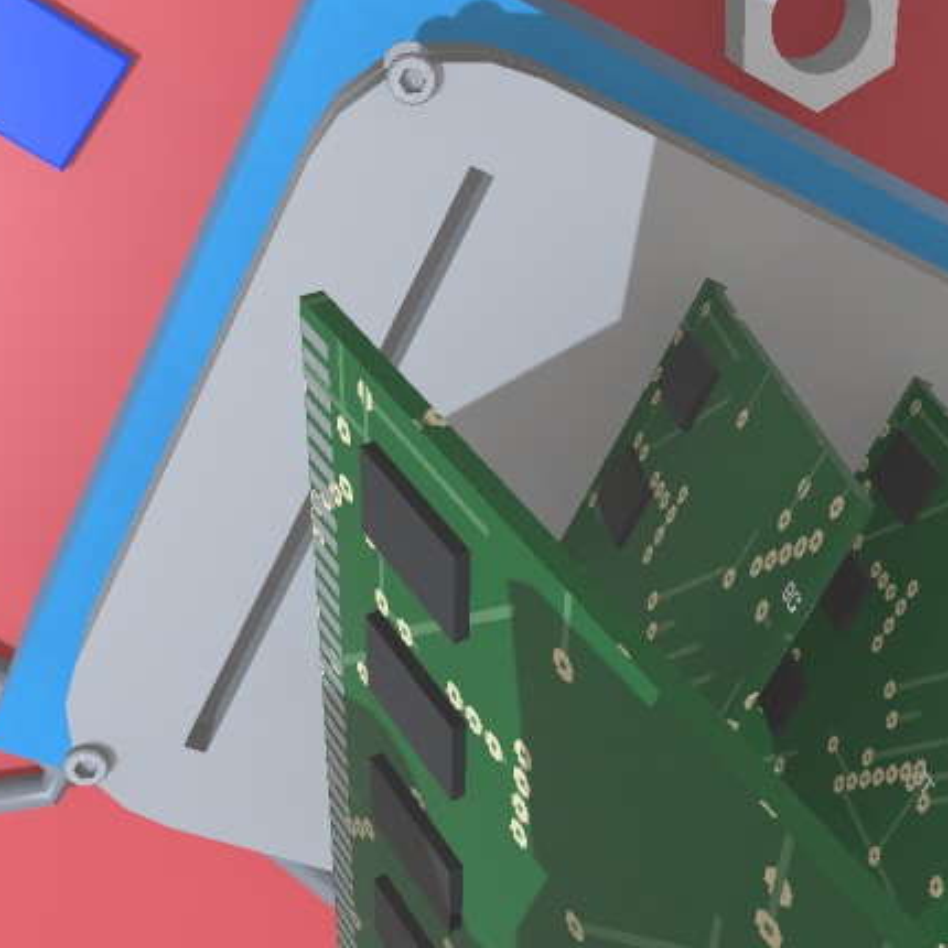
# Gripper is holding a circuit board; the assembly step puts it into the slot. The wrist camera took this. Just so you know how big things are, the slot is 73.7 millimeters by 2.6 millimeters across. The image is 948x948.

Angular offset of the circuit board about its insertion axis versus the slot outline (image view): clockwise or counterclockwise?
counterclockwise
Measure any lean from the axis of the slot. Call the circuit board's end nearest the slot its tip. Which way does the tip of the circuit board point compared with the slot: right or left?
Left
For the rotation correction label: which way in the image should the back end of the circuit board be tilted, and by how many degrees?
Left, 26°
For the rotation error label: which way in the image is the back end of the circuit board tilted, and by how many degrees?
Right, 26°
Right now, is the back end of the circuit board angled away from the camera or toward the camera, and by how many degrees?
Away from the camera, 12 degrees
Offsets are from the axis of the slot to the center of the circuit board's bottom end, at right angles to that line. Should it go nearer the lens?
No
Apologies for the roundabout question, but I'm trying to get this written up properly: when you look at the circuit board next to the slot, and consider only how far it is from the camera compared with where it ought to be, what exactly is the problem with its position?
It's too close to the camera
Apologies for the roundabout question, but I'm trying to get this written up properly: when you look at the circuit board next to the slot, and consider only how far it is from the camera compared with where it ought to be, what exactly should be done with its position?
Move it farther from the camera
